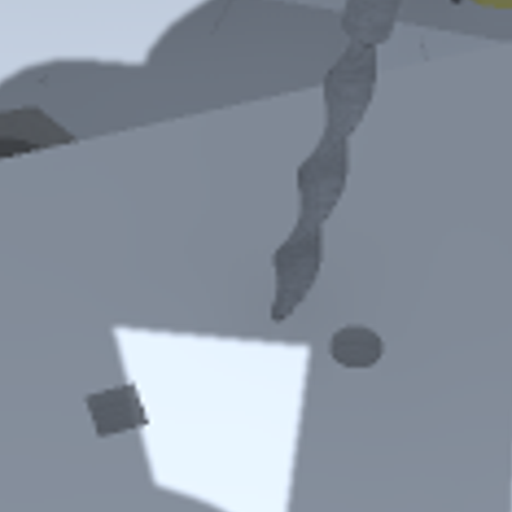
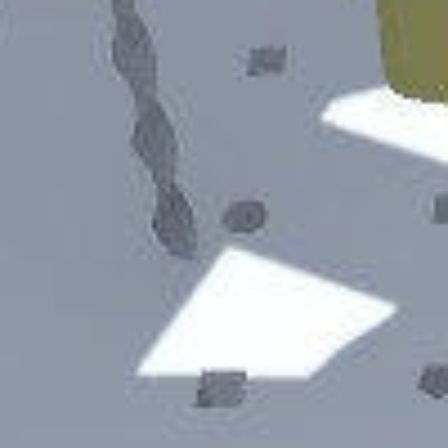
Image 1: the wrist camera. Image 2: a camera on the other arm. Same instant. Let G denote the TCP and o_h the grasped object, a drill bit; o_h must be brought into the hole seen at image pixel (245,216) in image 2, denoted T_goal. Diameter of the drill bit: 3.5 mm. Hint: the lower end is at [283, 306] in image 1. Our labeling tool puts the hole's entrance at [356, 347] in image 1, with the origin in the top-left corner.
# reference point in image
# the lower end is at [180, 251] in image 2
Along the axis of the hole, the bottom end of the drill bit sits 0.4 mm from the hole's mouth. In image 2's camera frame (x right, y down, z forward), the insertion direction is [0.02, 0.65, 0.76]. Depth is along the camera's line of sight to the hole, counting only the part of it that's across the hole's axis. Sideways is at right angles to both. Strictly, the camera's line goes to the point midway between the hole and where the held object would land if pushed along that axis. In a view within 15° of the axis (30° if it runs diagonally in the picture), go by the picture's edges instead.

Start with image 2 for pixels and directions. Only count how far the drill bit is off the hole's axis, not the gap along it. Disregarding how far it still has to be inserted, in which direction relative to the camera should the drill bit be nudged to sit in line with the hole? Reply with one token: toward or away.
away
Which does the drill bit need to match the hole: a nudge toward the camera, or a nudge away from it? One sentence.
It needs a nudge away from the camera.
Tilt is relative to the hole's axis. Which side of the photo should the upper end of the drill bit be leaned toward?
The left.
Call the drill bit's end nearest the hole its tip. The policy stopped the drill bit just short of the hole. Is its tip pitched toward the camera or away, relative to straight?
Its tip is pitched toward the camera.
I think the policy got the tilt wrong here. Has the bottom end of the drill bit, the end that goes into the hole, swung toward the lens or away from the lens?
toward
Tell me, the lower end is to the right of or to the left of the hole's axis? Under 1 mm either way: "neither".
Left
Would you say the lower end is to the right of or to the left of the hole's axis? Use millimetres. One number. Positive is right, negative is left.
-6
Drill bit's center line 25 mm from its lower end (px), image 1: [356, 58]
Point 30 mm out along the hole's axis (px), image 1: [377, 62]
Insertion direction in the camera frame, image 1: [-0.10, 0.70, 0.71]
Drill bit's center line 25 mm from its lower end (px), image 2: [122, 7]
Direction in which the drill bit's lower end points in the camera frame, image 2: [0.04, 0.78, 0.62]
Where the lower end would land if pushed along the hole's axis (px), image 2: [181, 254]
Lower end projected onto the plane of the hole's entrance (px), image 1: [283, 309]
